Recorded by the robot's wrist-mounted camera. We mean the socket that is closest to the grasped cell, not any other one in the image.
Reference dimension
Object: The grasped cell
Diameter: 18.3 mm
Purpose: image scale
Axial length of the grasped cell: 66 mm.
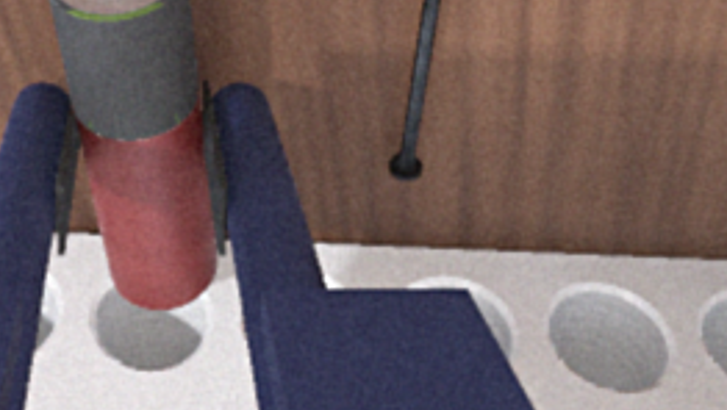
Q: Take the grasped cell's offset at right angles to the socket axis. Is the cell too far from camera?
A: Yes
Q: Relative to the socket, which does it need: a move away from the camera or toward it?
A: toward
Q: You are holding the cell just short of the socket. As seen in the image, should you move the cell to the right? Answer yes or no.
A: No
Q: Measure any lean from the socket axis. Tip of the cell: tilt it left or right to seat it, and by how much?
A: Left by 6°
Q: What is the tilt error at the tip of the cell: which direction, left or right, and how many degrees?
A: Right, 6°
